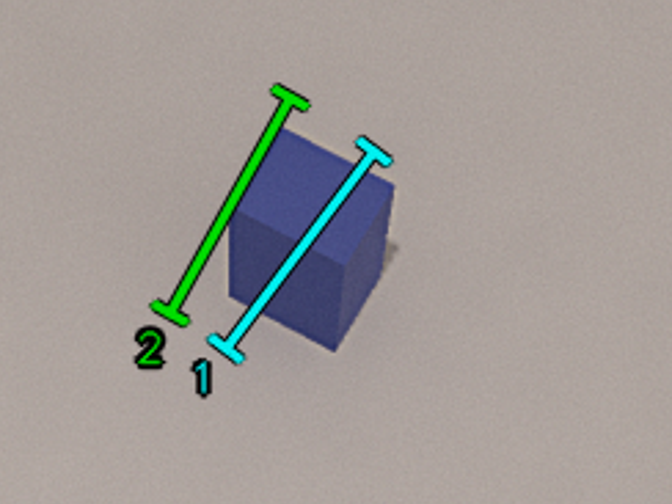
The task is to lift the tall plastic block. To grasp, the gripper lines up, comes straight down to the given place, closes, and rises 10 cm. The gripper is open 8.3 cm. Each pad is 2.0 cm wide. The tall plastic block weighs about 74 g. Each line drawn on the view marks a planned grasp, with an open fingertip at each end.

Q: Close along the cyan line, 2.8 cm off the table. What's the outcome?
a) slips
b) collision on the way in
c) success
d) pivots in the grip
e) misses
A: c
